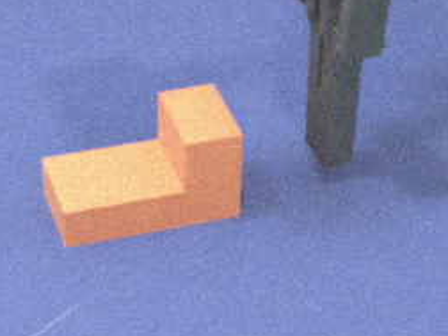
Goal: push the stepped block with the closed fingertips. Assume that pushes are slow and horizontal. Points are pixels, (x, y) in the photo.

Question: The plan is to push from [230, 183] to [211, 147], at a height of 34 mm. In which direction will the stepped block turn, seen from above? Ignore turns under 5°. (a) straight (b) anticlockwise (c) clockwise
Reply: b
